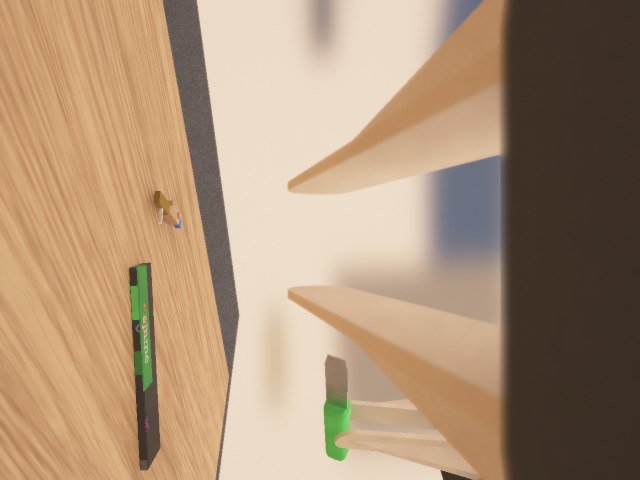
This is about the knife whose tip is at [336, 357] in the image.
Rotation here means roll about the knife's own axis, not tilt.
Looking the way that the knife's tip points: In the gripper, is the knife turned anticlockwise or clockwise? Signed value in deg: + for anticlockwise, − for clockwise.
+28
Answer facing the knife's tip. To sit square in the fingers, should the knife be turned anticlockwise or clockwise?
anticlockwise
